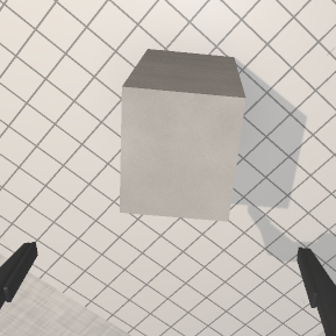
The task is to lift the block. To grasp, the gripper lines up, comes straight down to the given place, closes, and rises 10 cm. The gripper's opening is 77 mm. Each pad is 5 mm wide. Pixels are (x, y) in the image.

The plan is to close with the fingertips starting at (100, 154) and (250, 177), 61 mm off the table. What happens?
It's held firmly, and lifts cleanly.
